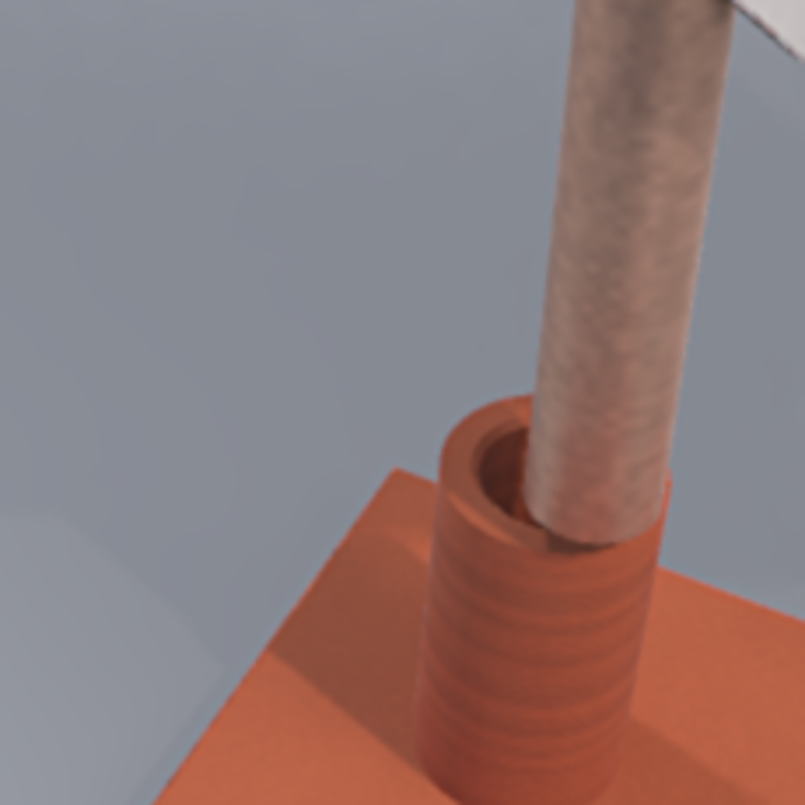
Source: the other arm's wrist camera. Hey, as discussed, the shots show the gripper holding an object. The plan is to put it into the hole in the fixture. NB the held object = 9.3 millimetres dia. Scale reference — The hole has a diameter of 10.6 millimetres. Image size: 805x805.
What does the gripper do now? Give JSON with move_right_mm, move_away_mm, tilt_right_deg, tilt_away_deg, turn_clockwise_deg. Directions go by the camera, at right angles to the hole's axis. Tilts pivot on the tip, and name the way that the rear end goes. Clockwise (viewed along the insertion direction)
{"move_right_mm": -2.8, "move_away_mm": 5.1, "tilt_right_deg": 1, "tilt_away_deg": -2, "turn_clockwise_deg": 0}
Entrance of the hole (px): (554, 471)
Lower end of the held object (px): (592, 501)
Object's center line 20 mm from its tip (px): (622, 264)
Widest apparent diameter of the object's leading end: 123 px
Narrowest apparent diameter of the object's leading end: 81 px
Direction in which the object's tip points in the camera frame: [-0.01, 0.78, 0.62]
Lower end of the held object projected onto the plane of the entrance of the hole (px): (587, 528)
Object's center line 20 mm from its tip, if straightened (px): (628, 270)
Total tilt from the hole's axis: 2.0°
